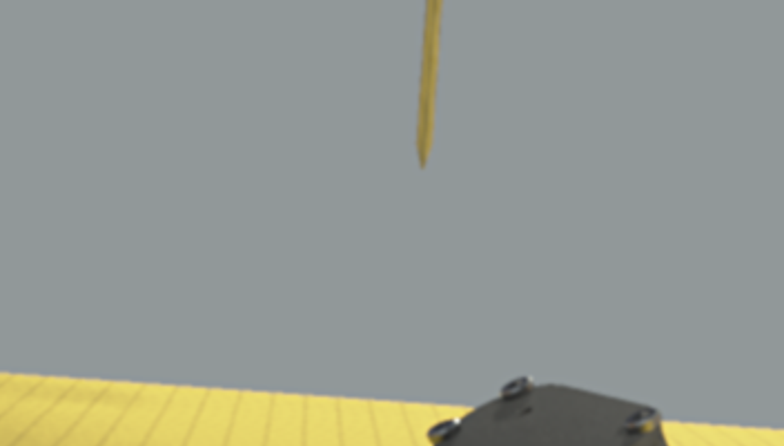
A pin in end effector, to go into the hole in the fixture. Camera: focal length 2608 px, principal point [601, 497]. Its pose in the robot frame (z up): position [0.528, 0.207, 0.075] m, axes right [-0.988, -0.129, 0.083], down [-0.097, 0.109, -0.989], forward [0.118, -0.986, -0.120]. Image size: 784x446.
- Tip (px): [422, 169]
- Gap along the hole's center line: 49 mm
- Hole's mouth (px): [521, 412]
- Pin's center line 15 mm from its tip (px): [428, 85]
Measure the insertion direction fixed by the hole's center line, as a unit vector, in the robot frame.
[-0.41, -0.29, -0.87]
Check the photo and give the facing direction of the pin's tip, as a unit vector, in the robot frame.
[0.04, -0.22, -0.98]
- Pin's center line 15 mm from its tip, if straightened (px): [388, 91]
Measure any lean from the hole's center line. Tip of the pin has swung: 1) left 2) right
1
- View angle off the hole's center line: 73°
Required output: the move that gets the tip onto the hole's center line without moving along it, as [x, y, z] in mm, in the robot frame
[1.4, -1.5, -0.2]
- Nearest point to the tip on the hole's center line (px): [416, 170]
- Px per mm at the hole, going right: 5.4
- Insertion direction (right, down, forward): [0.37, 0.87, 0.34]
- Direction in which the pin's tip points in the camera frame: [-0.09, 0.94, 0.34]
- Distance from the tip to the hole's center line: 2 mm
